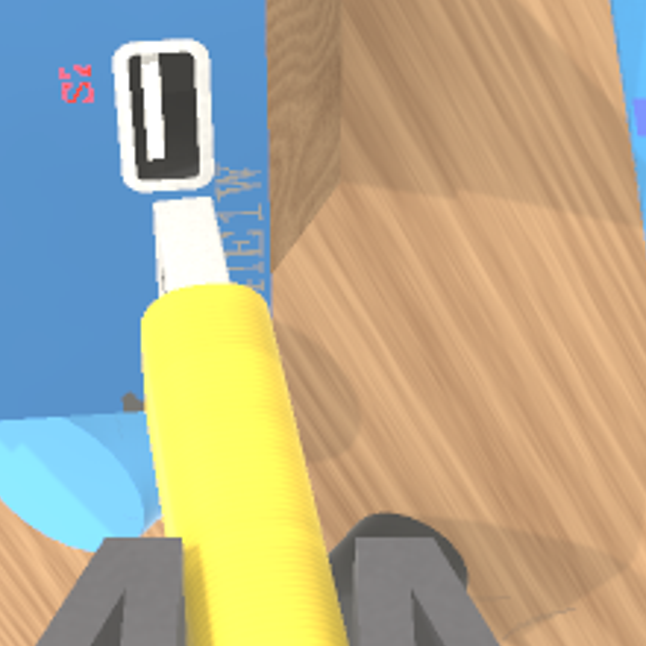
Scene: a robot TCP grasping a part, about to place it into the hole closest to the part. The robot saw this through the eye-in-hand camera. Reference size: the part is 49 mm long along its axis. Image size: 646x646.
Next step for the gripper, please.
Swing the part's back end 5 degrees to the left, pivoting on its tip. Shift the part 0.9 mm to the left and 4.8 mm nearer to the camera. Then guide it straight in.
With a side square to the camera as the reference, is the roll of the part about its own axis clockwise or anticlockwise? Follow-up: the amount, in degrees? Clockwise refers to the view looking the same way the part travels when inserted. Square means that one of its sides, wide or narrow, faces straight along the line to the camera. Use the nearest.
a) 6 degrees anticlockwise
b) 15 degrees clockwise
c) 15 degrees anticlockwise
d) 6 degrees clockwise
d
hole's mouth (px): [164, 117]
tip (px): [184, 256]
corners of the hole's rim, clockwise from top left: [127, 54], [194, 50], [200, 177], [137, 181]
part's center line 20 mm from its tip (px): [221, 439]
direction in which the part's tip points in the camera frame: [-0.17, -0.68, 0.71]
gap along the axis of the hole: 11.5 mm
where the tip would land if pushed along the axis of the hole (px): [178, 164]
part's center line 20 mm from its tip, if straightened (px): [197, 442]
